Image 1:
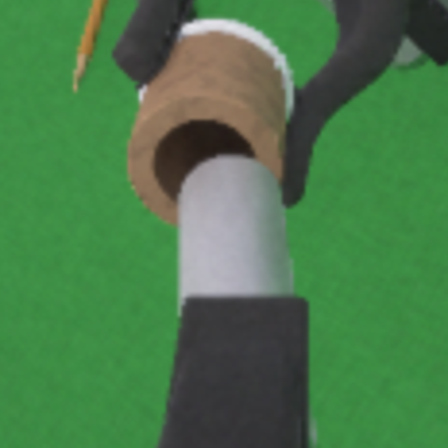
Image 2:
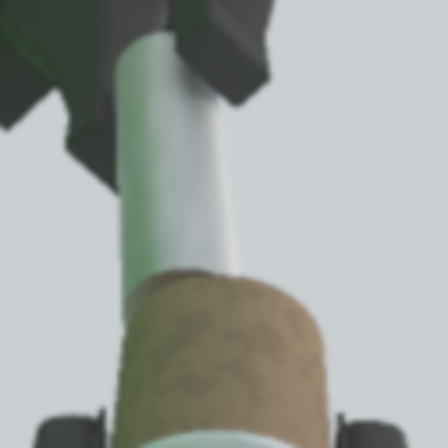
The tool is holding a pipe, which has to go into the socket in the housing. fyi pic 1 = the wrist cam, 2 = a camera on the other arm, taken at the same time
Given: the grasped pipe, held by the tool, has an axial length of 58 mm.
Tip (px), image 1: [230, 199]
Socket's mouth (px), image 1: [205, 166]
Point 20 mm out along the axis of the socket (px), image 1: [195, 232]
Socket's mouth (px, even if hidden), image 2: [222, 353]
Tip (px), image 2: [184, 316]
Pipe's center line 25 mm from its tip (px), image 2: [174, 197]
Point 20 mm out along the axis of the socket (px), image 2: [224, 254]
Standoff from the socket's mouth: 5.6 mm
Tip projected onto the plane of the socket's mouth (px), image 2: [182, 345]
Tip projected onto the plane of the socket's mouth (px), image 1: [232, 181]
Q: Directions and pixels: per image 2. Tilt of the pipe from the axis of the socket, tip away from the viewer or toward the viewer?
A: Away
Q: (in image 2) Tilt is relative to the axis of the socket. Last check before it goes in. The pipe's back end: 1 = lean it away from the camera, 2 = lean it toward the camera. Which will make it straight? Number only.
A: 1
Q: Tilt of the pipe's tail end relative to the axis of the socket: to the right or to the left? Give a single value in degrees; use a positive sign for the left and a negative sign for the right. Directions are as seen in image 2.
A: +5
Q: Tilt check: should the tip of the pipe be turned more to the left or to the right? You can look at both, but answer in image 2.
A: left
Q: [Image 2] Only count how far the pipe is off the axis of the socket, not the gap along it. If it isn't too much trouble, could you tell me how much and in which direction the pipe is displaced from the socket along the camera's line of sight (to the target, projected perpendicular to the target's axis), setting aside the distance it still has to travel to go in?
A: 1.0 mm toward the camera
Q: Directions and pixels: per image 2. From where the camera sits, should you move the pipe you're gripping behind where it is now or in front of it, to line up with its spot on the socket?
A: Behind
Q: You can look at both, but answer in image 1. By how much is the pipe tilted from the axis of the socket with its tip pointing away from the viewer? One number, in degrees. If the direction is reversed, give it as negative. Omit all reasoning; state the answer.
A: -2
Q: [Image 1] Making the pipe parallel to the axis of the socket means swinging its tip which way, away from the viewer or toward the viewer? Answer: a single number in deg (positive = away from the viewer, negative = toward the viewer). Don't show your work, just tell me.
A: +2
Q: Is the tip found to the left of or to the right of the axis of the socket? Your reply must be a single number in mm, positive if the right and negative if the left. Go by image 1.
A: +4.6
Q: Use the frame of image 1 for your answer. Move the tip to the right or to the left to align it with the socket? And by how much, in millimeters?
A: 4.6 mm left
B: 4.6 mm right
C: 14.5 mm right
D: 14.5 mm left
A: A
